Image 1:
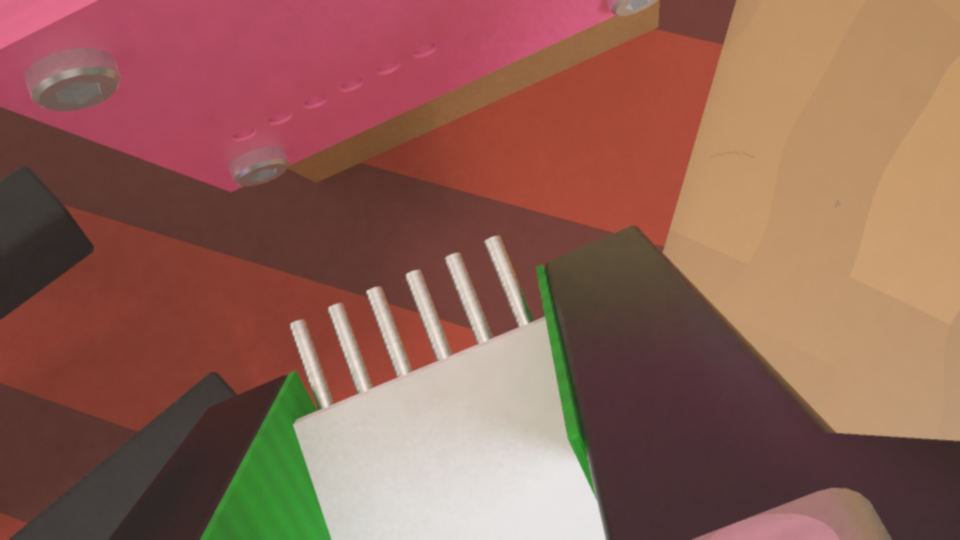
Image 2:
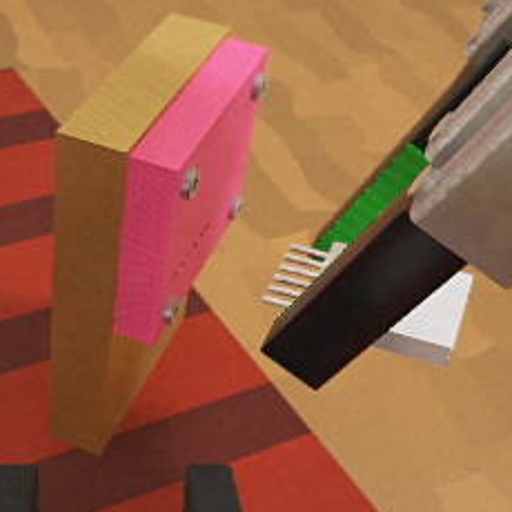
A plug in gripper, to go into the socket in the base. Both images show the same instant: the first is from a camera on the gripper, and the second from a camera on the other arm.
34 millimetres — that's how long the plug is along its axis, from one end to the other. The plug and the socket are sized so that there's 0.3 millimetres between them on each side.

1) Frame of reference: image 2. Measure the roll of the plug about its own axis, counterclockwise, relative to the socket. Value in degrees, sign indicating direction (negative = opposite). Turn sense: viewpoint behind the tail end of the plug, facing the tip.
0
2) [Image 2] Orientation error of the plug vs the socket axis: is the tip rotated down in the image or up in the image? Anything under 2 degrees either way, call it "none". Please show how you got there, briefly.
Tip at (277, 271)
30 mm back along its center line: (438, 314)
If it were straight, that would be at (434, 322)
The difference has a component of 9.1 px up in the image
At about 5.61 px/mm, that's 9.1 / 5.61 = 1.6 mm
Its tail end leans asin(1.6 / 30) = 3° that way, so its tip points down in the image
Answer: down
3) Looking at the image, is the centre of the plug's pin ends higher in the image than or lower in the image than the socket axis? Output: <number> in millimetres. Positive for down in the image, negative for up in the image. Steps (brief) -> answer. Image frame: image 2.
Tip at (277, 271), socket at (191, 251)
Gap along the axis ≈ 17.5 mm
Pushed straight in, it lands at (191, 243)
Its miss has a component of 7.6 px up in the image
Scale that way ≈ 5.18 px/mm
Offset = 7.6 / 5.18 = 1.5 mm
Answer: -1.5
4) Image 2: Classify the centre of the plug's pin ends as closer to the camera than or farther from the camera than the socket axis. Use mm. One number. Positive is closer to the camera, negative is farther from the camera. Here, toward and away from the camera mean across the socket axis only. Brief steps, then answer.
Image 2: tip at (277, 271), socket at (191, 251)
Image 1: tip at (393, 281), socket at (333, 93)
Let g be the gap along the axis, d the offset away from image 2's camera, and s the offset downward in image 2
s ≈ -1.5 mm
In image 2 it looks 16.7 mm out along the axis: 0.98 g + 0.21 d = 16.7
In image 1 it looks -1.1 mm across the axis (right is positive): 0.89 d - 0.45 s = -1.1
Solving: g = 17.5 mm, d = -2.0 mm
Answer: 2.0
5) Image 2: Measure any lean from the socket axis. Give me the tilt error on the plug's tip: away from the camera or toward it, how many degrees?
Away from the camera, 3°
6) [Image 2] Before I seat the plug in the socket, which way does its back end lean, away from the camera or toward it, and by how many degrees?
Toward the camera, by 3 degrees.
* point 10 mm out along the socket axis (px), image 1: (375, 198)
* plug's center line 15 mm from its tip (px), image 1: (458, 457)
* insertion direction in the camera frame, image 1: [-0.38, -0.92, 0.14]
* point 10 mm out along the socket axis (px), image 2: (239, 267)
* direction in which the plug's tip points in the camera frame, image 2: [-0.91, -0.29, 0.30]
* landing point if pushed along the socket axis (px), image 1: (317, 89)
